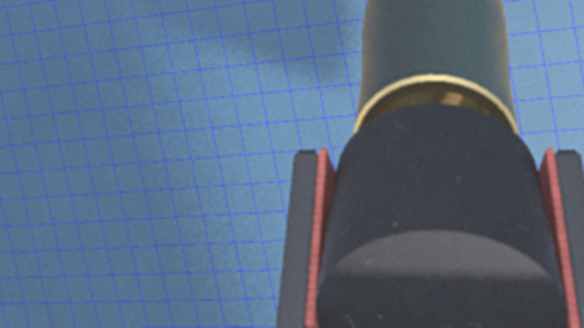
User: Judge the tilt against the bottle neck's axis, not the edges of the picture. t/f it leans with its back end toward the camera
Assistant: false
